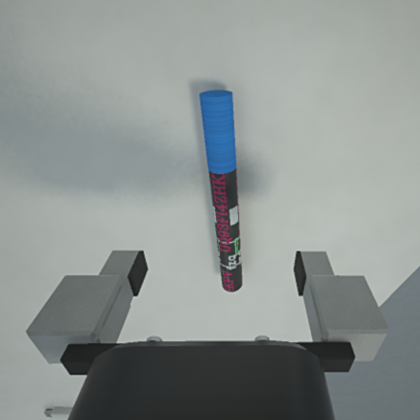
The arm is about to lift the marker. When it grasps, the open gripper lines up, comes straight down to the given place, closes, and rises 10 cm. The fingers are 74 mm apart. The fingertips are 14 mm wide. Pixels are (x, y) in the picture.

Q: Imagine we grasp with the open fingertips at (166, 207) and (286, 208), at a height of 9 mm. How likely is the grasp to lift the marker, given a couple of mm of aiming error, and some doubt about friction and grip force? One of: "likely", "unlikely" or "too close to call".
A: too close to call
